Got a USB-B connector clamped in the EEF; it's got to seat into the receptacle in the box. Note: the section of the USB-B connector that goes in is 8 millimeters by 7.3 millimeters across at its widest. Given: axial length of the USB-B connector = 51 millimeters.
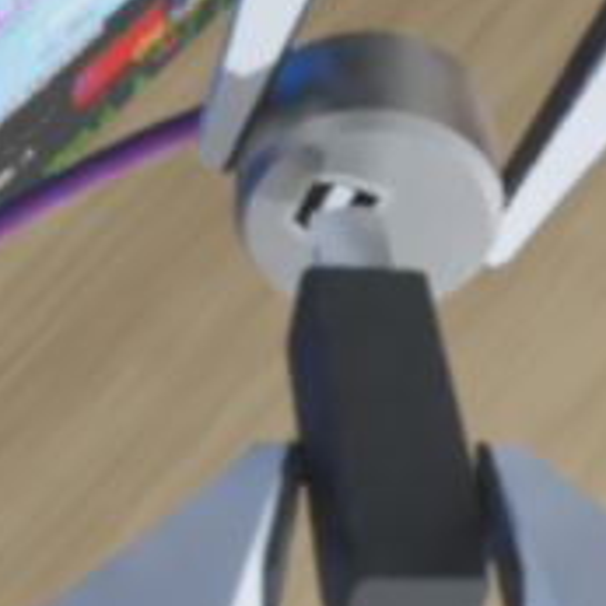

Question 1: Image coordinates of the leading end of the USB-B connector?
[340, 233]
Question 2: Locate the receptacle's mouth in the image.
[334, 211]
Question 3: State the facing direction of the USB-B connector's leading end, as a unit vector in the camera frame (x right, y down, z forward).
[-0.11, -0.72, 0.68]
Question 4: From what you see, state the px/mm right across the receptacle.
9.0
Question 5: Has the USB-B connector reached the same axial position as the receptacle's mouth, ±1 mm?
No
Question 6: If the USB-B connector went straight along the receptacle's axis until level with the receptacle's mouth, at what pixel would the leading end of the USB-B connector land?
[340, 196]
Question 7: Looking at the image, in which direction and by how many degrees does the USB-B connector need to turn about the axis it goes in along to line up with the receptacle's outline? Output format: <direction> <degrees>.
clockwise 15
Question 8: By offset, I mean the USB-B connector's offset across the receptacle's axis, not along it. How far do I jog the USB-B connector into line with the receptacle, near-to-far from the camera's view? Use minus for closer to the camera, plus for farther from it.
+2.2 mm
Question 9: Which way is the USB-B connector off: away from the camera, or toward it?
toward
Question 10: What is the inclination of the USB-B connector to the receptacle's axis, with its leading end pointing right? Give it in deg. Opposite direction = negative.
-7
